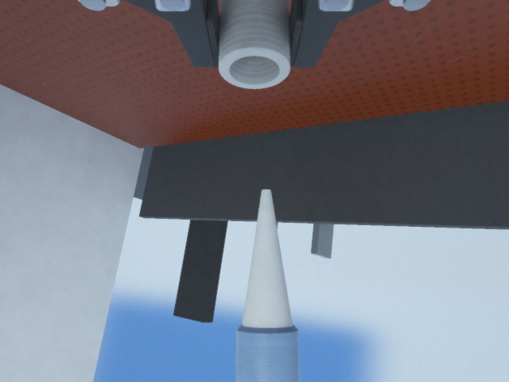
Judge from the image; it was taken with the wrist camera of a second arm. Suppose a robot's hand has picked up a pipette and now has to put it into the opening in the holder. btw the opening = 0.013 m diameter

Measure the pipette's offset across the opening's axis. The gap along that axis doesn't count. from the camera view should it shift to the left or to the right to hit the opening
to the left
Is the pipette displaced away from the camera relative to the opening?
Yes
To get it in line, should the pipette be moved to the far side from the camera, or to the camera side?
To the camera side, 5.3 mm.
